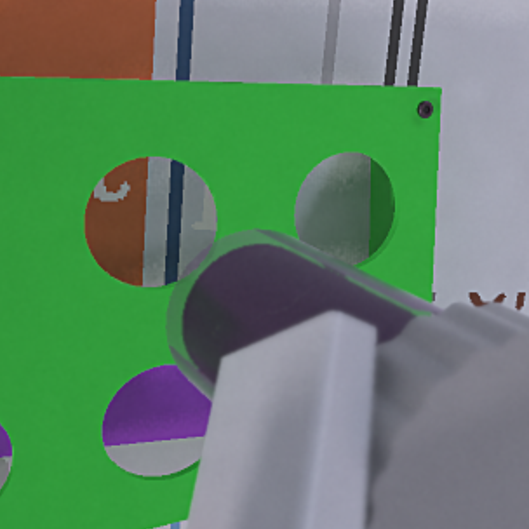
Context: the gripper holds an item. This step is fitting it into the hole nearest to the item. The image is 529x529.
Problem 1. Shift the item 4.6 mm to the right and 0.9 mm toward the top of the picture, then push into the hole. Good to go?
No. Swing the item's back end 3° to the left, pivoting on its tip. Then make that move, and slide it straight in.
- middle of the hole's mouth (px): (155, 224)
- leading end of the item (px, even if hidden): (251, 314)
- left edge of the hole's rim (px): (84, 233)
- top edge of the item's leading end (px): (245, 237)
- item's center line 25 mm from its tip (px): (327, 366)
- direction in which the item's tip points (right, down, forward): [-0.60, -0.31, 0.74]
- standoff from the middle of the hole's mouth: 67.7 mm
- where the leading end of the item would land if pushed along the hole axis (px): (135, 231)
